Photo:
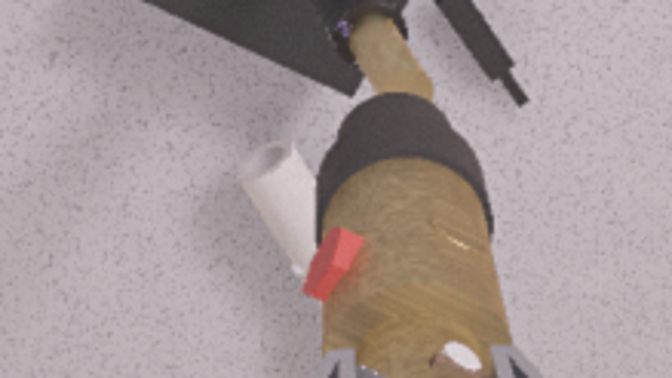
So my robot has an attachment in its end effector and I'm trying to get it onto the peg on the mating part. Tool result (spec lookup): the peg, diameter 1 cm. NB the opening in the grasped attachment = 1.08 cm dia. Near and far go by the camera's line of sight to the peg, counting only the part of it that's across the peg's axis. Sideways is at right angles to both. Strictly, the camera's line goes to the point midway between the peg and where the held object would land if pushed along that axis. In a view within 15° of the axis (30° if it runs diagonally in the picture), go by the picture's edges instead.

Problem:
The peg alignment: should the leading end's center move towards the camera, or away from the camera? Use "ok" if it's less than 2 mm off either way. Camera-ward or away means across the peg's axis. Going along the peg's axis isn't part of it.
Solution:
Away

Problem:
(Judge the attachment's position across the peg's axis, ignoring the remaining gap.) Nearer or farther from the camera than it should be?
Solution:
nearer

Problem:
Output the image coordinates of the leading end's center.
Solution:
(395, 146)

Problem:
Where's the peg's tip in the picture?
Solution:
(407, 94)

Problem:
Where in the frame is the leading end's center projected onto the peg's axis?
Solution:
(440, 147)

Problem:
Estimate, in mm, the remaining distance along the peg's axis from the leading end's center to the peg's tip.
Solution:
23.1 mm

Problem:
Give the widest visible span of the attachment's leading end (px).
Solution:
121 px

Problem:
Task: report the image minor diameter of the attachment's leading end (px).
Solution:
108 px

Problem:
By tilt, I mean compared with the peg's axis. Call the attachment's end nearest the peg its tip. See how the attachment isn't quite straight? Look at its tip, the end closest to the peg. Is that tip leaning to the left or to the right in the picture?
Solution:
Right

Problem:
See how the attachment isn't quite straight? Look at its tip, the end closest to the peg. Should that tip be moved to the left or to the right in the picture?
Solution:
Left

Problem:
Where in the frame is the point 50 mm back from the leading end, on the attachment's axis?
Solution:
(413, 316)
